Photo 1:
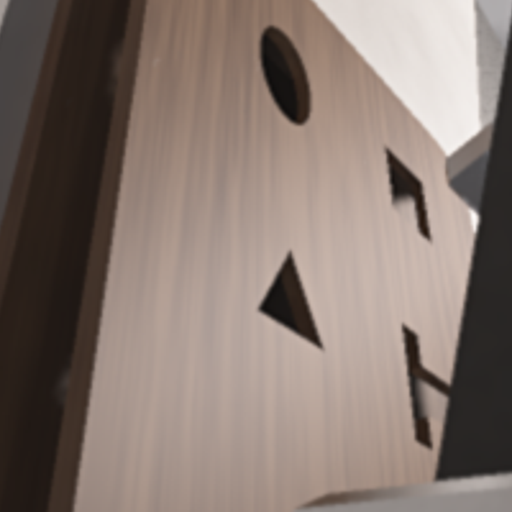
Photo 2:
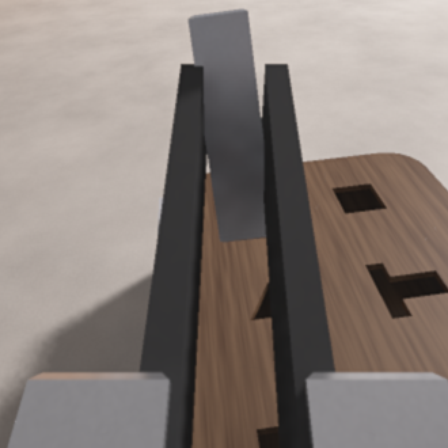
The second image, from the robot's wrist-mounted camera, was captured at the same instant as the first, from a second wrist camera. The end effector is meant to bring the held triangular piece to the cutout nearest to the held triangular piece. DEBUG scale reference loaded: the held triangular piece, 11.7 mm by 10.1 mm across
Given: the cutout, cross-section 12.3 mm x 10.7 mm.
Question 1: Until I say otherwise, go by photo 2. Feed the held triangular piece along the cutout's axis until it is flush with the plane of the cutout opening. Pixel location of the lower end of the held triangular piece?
(252, 308)

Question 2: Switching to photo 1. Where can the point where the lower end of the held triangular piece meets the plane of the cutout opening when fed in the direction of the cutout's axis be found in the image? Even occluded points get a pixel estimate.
(263, 285)

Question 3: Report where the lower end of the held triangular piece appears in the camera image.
(463, 196)

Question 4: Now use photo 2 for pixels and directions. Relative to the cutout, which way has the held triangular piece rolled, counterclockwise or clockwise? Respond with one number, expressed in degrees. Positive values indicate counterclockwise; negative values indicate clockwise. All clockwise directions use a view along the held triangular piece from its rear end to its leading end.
-7

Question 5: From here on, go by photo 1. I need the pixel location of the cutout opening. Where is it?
(291, 302)

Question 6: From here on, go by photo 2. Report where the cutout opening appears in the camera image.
(273, 304)

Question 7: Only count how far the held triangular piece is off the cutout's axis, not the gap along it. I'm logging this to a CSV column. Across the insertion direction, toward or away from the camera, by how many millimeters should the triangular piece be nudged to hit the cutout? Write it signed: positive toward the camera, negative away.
-1

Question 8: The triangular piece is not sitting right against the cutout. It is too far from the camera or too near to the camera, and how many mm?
Too near to the camera, by 1 mm.

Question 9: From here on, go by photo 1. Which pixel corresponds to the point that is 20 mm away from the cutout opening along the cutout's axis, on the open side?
(457, 228)

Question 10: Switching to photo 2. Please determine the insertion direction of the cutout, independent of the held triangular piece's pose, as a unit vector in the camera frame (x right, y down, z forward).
[0.06, 0.88, 0.46]

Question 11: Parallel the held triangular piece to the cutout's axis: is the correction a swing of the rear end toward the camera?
yes

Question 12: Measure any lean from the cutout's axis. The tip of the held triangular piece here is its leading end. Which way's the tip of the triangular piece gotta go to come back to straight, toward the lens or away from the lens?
Away

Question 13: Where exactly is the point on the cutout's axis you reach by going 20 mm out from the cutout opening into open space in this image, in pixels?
(271, 241)

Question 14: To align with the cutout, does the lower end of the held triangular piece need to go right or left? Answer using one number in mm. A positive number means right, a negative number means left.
5

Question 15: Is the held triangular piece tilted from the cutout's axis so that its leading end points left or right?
right

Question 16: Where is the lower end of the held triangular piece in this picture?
(247, 234)

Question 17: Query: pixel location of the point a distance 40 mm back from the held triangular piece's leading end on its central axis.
(223, 48)

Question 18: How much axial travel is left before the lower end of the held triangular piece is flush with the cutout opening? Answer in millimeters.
23 mm

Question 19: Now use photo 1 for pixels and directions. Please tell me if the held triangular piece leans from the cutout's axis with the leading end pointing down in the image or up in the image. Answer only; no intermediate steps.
down

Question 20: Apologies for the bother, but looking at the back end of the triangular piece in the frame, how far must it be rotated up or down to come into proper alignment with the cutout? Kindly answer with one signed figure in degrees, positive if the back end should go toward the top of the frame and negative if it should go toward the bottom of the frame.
-15°
